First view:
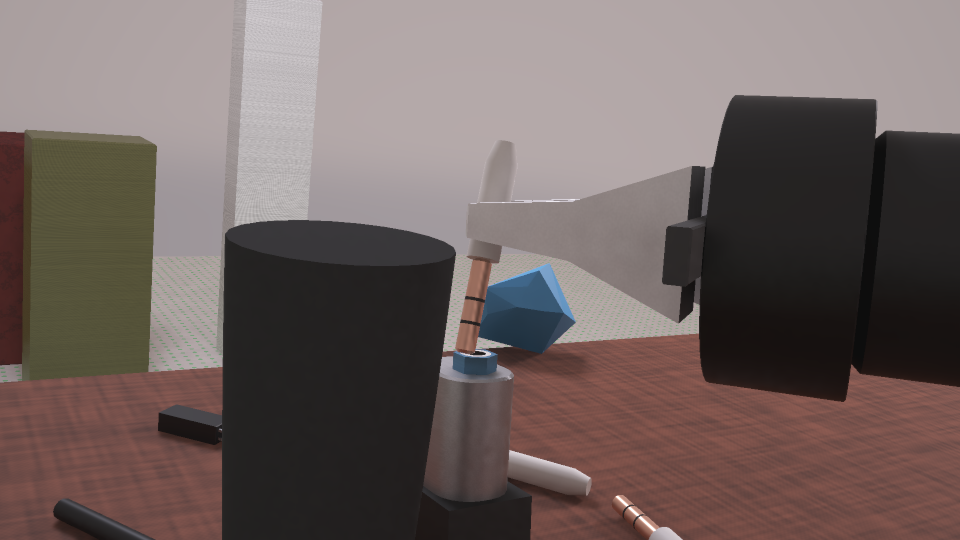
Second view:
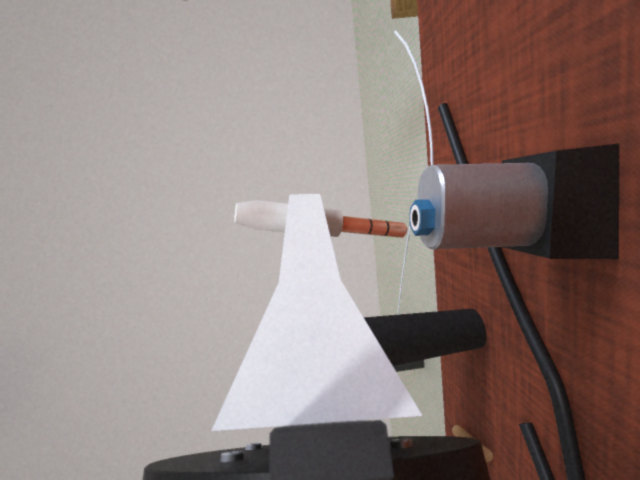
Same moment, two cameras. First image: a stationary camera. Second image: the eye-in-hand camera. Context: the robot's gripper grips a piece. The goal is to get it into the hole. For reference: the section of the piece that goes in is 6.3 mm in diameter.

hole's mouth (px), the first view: (475, 353)
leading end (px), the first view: (464, 353)
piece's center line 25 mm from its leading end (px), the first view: (479, 275)
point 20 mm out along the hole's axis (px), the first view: (479, 291)
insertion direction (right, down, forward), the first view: [-0.06, 0.99, 0.12]
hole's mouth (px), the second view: (415, 217)
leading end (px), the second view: (404, 230)
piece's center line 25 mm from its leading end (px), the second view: (349, 224)
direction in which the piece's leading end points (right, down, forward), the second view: [0.94, 0.08, 0.33]
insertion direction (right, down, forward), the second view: [1.00, -0.04, 0.06]
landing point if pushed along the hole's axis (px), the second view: (408, 230)
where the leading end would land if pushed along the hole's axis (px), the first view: (464, 358)
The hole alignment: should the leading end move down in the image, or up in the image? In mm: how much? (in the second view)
4.9 mm up
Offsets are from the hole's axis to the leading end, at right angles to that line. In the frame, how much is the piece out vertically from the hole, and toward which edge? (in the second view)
4.9 mm, toward the bottom edge
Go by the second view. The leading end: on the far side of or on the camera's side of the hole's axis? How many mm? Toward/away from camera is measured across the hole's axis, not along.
8.2 mm to the far side
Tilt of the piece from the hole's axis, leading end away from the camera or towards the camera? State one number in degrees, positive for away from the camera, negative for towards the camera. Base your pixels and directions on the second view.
15
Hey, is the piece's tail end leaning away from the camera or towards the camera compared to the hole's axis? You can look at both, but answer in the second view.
towards
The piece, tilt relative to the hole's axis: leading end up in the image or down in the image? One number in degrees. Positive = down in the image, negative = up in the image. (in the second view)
7
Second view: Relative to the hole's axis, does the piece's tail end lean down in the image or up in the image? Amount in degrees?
7° up
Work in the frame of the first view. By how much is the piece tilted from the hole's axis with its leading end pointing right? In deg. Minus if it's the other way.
-8
